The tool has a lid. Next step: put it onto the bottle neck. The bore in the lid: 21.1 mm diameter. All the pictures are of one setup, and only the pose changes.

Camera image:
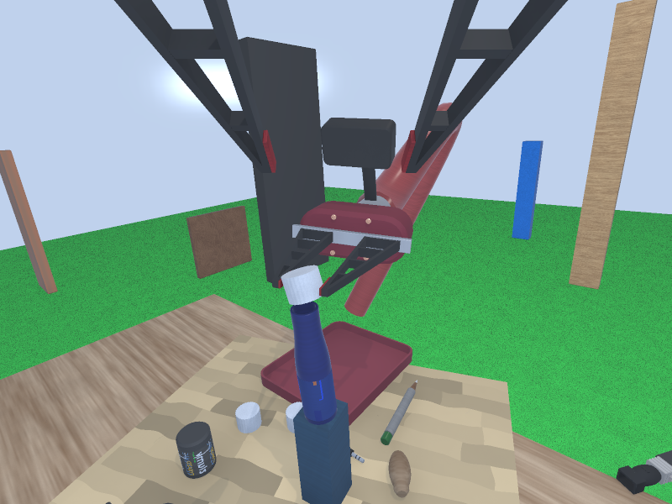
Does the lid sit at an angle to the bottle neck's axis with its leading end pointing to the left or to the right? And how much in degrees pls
8 degrees right
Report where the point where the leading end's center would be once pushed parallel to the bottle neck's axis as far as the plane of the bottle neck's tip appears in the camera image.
(308, 306)
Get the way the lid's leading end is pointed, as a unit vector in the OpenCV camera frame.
[0.27, 0.95, 0.17]

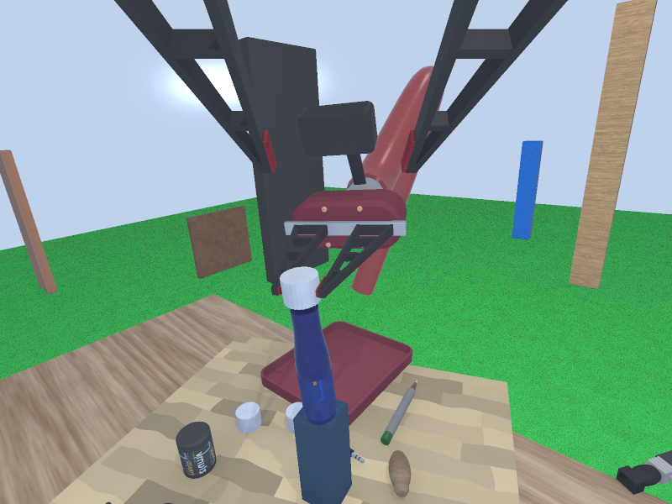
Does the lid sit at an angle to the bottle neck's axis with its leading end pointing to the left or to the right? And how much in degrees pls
0 degrees
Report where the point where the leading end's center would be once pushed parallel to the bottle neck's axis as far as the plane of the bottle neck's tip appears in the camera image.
(304, 307)
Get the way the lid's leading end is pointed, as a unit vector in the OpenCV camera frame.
[0.10, 0.91, 0.40]

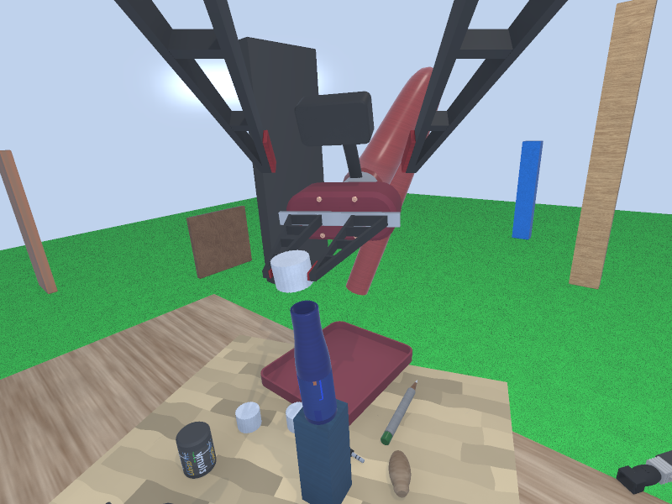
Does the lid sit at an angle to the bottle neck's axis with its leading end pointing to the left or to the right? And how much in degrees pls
2 degrees right
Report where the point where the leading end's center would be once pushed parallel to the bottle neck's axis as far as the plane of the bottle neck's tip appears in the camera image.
(298, 305)
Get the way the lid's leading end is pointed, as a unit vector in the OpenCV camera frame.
[0.14, 0.91, 0.39]

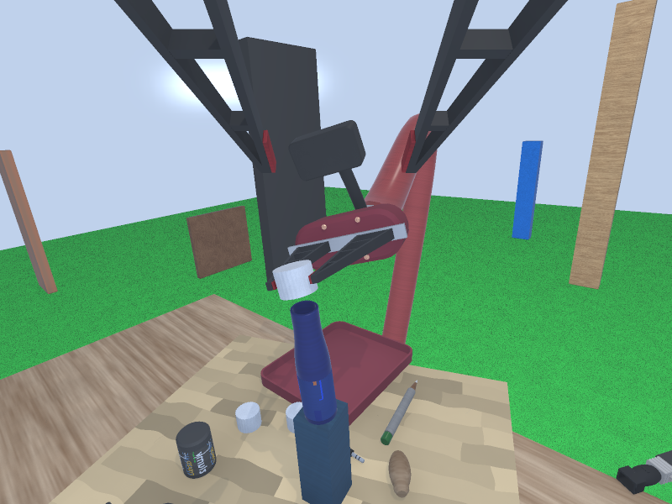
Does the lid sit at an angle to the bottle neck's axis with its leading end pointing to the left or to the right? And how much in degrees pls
6 degrees right
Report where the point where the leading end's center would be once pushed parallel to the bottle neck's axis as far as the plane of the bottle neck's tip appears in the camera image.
(302, 311)
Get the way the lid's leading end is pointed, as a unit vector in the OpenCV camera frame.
[0.25, 0.95, 0.17]
